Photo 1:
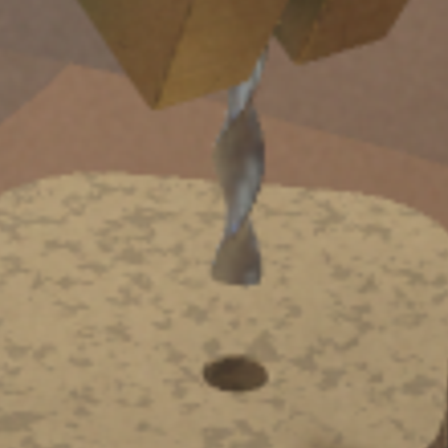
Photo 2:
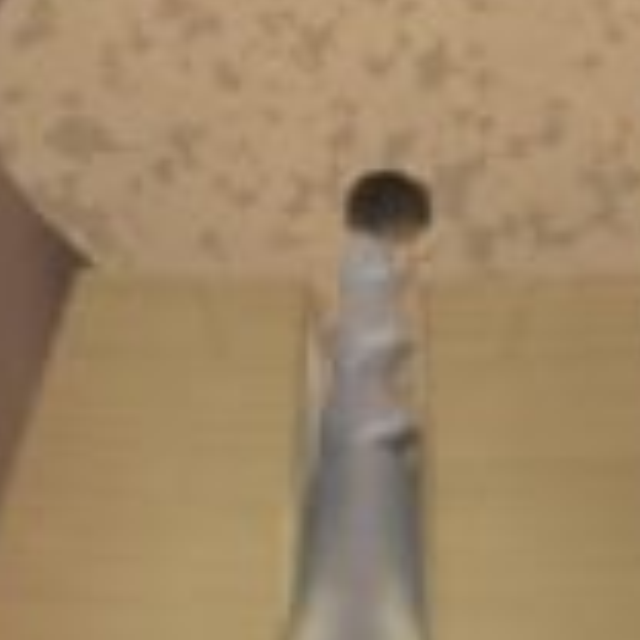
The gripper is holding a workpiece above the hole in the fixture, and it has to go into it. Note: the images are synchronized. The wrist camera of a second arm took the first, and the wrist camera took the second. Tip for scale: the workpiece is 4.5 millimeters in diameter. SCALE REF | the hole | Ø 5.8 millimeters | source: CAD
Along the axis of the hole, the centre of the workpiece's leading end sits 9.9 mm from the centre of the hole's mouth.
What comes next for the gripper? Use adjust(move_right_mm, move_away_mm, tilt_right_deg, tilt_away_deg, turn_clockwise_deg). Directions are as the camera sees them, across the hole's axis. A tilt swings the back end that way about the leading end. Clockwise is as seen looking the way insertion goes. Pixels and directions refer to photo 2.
adjust(0.5, -0.2, 0, 0, 0)
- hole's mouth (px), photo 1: (236, 373)
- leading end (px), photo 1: (235, 279)
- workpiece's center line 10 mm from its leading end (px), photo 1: (238, 178)
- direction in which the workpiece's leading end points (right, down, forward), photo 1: [-0.03, 0.85, 0.53]
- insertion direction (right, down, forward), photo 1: [-0.03, 0.85, 0.53]
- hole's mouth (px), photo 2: (387, 213)
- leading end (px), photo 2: (378, 261)
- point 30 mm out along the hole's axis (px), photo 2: (382, 386)
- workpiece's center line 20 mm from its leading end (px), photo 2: (371, 388)
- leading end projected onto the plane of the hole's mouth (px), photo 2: (380, 215)
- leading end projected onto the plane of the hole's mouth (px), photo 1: (233, 375)
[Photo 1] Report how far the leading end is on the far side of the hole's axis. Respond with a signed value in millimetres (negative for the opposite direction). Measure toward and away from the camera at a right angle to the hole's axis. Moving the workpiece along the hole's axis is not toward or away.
-0.4
